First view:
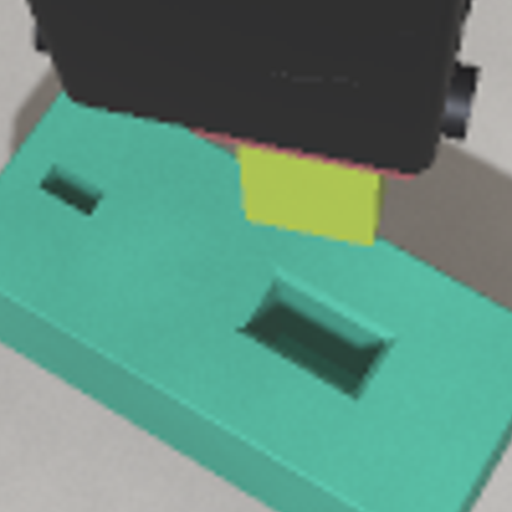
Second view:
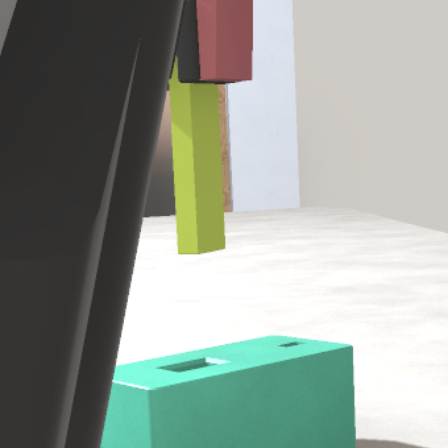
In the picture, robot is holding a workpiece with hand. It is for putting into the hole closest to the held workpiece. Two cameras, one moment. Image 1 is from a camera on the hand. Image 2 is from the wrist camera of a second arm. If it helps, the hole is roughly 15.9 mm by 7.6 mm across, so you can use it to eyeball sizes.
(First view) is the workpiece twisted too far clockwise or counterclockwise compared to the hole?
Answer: counterclockwise
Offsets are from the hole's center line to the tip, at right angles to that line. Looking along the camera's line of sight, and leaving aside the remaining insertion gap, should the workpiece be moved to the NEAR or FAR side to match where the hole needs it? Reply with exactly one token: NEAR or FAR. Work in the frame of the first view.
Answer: NEAR
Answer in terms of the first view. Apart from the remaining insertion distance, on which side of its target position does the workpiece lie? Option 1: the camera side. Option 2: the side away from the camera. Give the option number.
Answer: 2
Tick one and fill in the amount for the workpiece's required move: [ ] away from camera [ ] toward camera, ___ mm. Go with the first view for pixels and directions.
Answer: Toward camera, 4.0 mm
